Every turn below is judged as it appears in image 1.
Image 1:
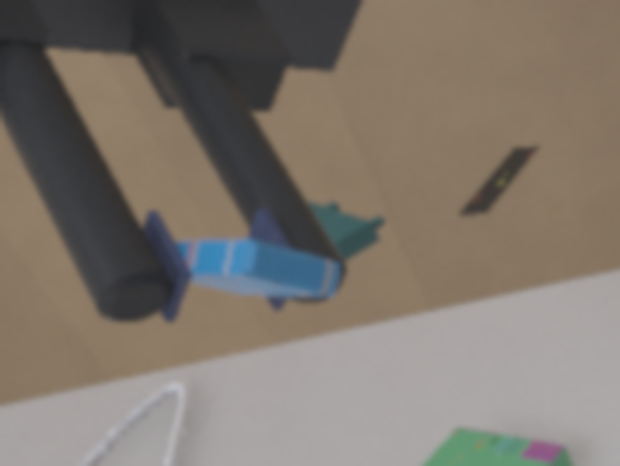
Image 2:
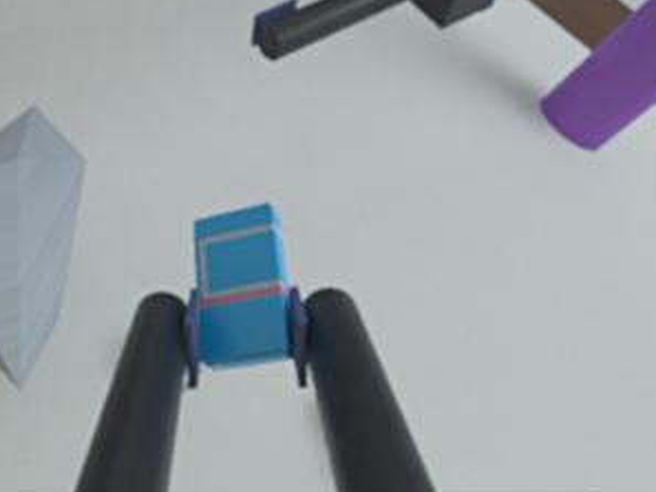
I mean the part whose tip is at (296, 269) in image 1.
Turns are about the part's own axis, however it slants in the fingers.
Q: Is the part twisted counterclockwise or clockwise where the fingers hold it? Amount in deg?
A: clockwise, 18°
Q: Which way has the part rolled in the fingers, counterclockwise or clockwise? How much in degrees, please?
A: clockwise, 18°
